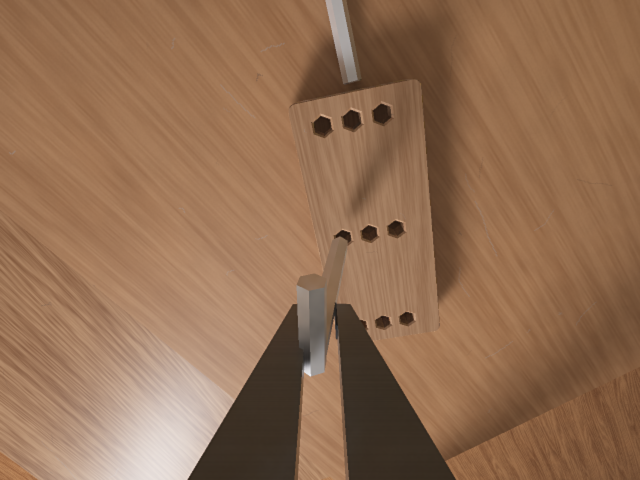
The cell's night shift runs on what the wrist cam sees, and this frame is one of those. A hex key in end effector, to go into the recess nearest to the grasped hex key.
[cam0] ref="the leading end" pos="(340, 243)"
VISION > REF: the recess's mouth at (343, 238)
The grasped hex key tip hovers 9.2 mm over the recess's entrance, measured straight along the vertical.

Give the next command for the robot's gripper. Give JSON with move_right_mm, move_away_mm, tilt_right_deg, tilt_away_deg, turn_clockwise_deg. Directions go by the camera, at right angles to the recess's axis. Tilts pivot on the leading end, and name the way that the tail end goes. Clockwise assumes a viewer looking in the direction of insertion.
{"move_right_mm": 2.3, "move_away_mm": 1.0, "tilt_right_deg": 9, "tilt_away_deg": -1, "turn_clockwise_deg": -11}
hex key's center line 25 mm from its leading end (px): (334, 267)
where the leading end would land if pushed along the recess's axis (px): (339, 237)
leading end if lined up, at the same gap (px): (344, 245)
